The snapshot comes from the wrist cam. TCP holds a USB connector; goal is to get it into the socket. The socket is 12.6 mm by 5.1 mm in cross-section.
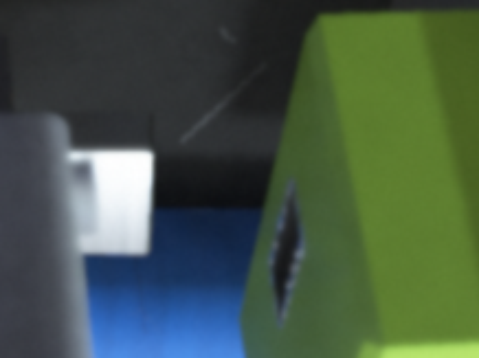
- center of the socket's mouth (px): (286, 254)
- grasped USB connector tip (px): (150, 184)
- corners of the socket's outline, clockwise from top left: (292, 182), (302, 240), (279, 321), (271, 266)
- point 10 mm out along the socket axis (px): (158, 259)
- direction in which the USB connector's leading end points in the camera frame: [1.00, 0.01, 0.01]
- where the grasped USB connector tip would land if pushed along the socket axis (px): (273, 179)
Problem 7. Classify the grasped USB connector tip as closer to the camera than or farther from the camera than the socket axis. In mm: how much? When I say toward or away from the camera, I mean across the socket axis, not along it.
3.7 mm farther
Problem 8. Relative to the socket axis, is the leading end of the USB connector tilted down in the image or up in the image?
down
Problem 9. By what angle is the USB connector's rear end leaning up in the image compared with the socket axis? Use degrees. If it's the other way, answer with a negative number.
3
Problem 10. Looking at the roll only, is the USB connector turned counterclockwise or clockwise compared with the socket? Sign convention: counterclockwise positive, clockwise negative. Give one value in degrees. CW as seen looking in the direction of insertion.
10
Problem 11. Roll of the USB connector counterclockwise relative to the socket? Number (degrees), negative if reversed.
10
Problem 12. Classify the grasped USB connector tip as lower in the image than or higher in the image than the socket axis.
higher
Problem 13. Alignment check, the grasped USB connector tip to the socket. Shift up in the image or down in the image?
down
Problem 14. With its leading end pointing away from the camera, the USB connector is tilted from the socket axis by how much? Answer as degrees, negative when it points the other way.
-5
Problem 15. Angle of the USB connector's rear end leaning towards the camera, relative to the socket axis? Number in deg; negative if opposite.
-5
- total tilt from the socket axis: 6 degrees
